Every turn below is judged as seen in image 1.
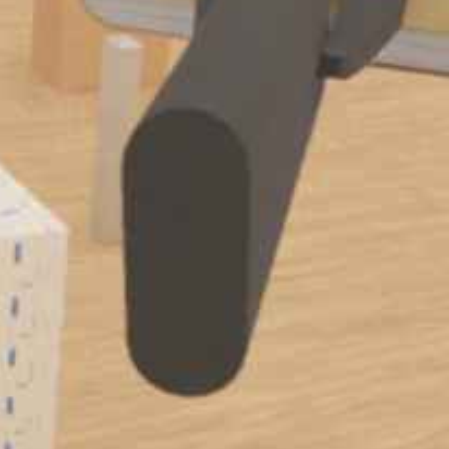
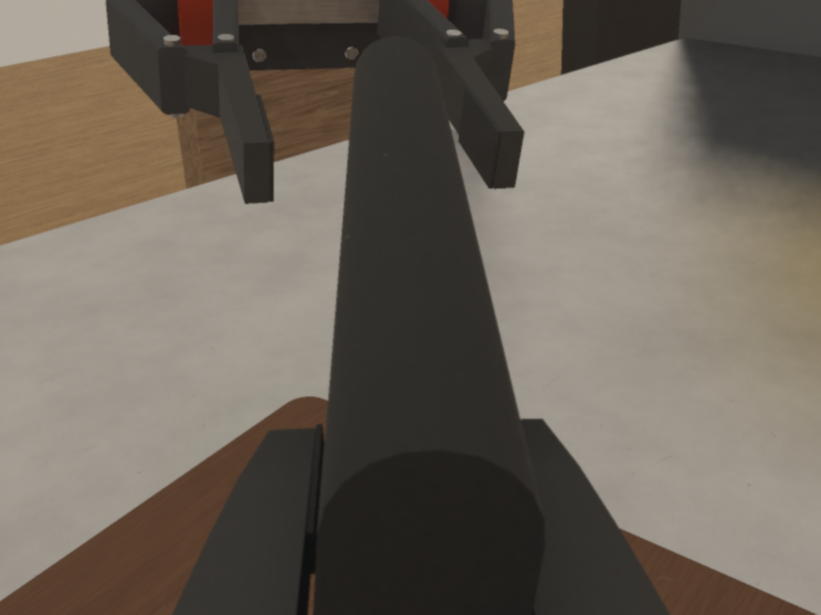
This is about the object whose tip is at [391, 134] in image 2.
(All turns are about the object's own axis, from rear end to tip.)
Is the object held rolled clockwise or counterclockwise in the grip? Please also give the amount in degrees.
counterclockwise, 6.9 deg
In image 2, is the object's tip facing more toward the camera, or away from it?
away
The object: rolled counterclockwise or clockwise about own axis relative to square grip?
counterclockwise
